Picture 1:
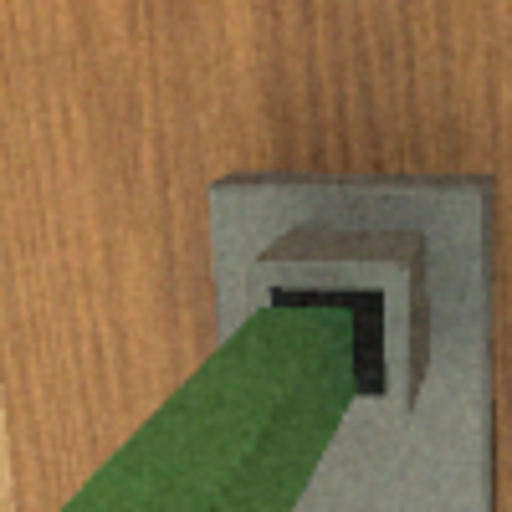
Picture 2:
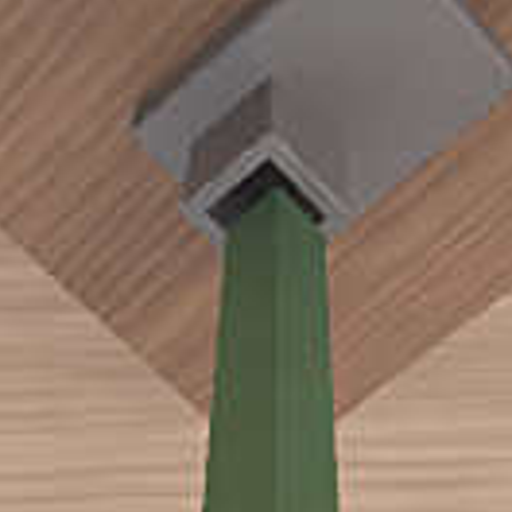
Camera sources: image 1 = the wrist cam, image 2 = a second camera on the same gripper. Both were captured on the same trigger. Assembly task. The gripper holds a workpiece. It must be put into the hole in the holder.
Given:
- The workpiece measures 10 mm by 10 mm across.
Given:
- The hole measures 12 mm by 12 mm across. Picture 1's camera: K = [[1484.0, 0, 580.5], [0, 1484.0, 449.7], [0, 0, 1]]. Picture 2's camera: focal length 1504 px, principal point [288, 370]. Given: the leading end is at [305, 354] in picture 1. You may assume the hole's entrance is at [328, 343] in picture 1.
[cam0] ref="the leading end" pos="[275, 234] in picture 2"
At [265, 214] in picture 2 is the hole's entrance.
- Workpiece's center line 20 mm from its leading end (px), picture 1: [269, 404]
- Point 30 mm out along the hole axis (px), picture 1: [277, 419]
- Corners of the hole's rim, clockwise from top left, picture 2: [204, 211], [268, 157], [327, 217], [263, 270]
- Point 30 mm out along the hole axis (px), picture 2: [262, 316]
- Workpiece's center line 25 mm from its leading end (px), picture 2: [274, 321]
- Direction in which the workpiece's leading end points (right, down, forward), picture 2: [0.00, -0.50, 0.87]
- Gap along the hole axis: 3.9 mm
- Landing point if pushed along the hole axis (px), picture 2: [276, 222]
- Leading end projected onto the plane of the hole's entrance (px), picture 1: [311, 345]
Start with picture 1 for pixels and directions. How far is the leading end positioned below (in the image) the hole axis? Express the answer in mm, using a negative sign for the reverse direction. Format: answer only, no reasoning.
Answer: +0.2
